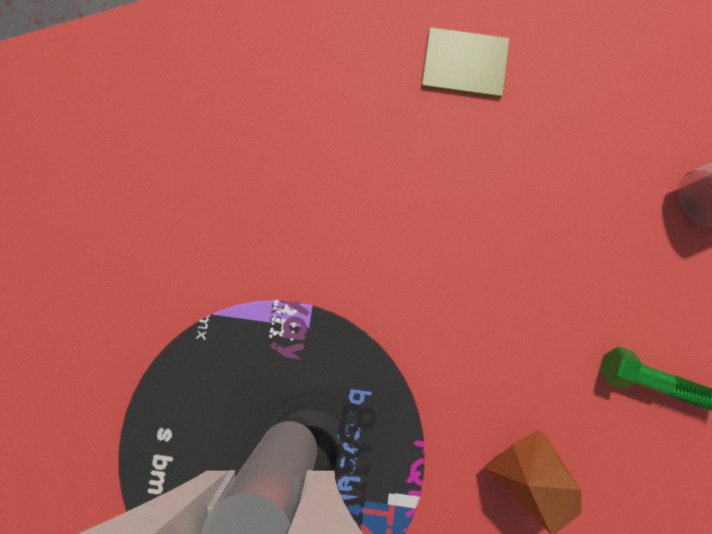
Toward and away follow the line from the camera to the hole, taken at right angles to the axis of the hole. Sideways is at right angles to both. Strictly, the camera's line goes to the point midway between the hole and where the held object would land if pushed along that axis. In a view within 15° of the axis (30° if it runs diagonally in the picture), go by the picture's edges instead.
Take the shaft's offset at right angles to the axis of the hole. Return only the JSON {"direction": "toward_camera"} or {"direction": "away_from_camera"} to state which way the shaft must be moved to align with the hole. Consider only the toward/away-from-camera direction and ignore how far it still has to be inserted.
{"direction": "away_from_camera"}
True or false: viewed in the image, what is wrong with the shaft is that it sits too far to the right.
False
